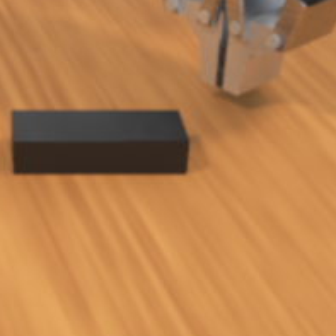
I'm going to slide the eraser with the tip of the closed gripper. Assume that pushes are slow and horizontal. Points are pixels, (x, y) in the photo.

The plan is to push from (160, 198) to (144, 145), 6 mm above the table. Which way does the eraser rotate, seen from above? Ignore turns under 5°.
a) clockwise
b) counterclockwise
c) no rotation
b
